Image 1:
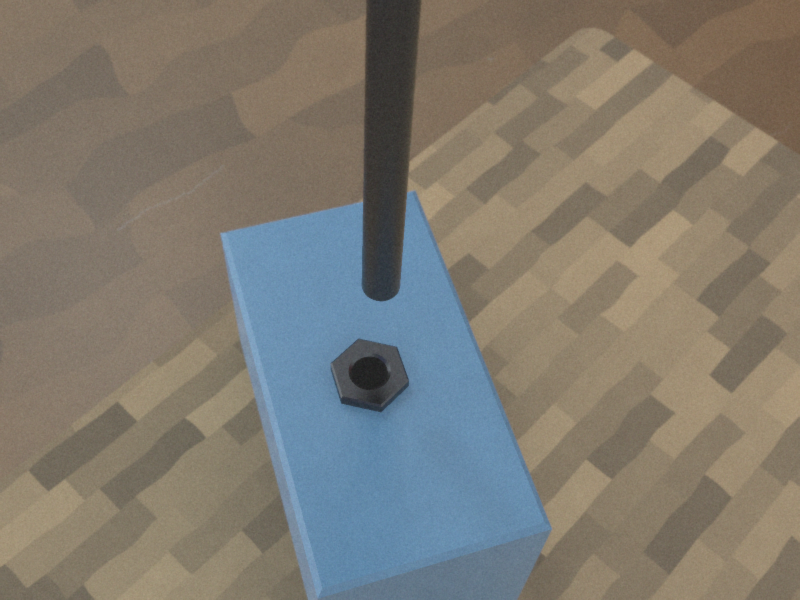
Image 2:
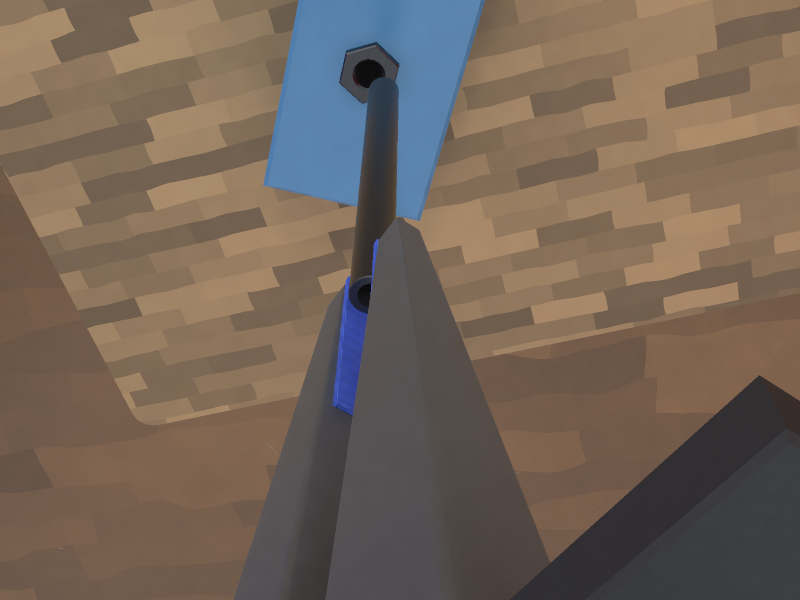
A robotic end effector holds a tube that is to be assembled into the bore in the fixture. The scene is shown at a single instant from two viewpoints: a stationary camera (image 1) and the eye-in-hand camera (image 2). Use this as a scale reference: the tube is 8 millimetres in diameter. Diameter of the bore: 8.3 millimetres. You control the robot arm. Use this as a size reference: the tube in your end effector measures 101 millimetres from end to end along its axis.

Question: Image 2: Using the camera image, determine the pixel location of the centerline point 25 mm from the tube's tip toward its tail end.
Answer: (381, 127)
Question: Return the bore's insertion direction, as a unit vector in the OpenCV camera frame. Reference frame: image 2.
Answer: [0.01, -0.53, 0.85]
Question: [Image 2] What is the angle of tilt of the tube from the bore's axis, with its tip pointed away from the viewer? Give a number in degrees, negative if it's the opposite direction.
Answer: 0
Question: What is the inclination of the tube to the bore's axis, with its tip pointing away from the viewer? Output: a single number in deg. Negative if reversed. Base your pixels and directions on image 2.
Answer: 0
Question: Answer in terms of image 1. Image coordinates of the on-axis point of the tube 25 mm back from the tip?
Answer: (384, 211)
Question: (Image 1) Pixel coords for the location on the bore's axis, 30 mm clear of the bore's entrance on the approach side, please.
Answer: (371, 300)
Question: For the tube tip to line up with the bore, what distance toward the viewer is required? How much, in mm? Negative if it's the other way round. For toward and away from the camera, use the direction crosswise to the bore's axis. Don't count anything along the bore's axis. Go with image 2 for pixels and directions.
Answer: -4.9
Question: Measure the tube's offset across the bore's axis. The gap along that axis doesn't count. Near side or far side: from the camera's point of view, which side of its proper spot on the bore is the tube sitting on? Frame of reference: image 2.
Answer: Near side
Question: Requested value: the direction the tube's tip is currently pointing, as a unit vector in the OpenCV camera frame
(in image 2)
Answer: [0.01, -0.53, 0.85]
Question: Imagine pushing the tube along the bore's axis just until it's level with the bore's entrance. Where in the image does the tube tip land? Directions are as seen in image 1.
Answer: (378, 346)
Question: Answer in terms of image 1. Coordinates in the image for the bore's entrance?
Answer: (369, 371)
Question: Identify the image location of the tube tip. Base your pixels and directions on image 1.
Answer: (380, 285)
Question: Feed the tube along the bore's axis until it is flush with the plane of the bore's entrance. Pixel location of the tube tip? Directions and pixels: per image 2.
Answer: (385, 60)
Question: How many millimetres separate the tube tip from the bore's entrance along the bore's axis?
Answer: 25.9 mm
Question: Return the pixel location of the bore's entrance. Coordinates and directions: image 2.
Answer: (369, 75)
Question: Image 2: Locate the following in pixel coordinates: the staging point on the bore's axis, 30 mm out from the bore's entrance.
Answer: (365, 113)
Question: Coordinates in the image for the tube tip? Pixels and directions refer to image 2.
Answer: (383, 91)
